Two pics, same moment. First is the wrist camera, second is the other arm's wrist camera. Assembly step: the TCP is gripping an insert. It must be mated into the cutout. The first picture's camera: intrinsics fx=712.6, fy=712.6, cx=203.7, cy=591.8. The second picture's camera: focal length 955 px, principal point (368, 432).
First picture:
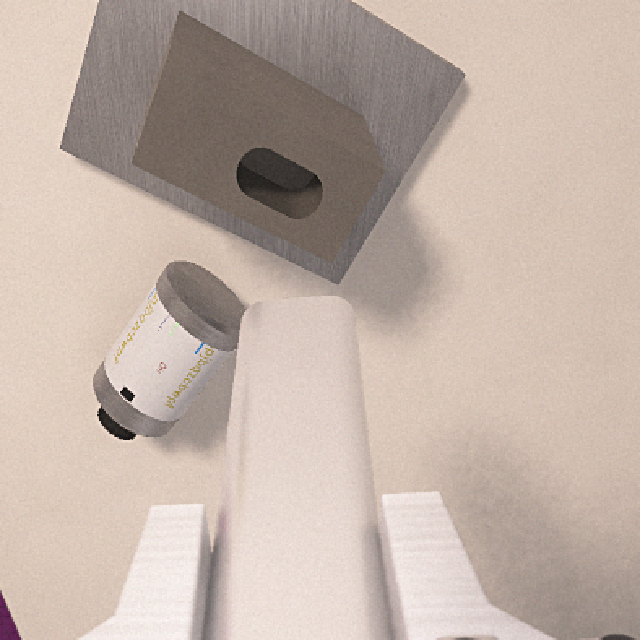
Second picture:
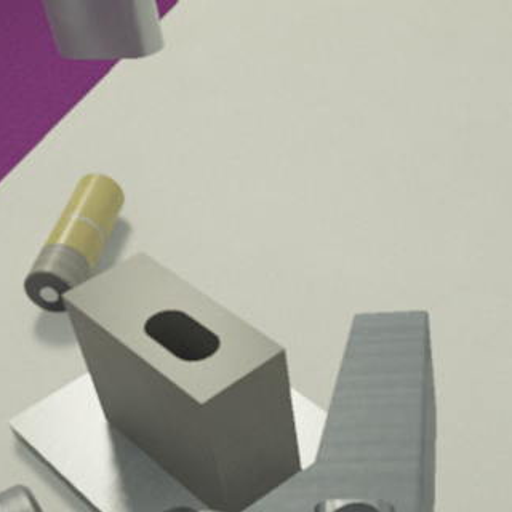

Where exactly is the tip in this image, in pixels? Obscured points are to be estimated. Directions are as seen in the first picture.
(297, 323)
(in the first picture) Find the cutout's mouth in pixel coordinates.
(279, 184)
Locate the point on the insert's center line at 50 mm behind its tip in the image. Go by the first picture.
(296, 458)
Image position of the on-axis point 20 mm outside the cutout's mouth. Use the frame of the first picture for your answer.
(283, 210)
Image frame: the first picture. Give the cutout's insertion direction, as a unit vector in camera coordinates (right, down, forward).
[0.03, -0.74, 0.67]
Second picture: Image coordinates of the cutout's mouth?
(181, 334)
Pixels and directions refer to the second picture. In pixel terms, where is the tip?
(111, 48)
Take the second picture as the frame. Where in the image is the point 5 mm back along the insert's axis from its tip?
(105, 25)
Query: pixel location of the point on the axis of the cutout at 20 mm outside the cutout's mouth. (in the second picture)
(168, 279)
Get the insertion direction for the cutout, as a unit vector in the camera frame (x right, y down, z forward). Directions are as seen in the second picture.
[0.04, 0.69, 0.73]
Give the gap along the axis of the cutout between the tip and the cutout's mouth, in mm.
84.4 mm
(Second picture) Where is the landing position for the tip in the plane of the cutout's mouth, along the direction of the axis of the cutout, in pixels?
(181, 335)
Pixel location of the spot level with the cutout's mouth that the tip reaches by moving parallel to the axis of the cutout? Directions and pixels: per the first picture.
(280, 184)
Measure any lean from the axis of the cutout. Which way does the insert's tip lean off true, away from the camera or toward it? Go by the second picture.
Toward
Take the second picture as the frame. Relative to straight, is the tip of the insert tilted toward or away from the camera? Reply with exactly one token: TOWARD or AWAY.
TOWARD
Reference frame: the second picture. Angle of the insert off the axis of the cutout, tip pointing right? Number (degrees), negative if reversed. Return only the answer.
2
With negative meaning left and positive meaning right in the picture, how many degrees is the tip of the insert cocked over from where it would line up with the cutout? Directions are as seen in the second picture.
2°
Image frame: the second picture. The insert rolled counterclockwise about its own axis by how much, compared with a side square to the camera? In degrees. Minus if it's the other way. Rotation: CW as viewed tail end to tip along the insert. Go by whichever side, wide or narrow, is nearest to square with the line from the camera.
-31
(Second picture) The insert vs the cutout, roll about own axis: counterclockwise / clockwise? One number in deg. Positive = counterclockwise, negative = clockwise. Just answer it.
31
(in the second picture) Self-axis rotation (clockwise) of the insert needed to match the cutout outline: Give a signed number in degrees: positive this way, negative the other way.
31
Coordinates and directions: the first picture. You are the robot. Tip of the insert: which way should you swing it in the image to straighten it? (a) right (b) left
b
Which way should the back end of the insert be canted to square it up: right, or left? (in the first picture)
It should be canted right.
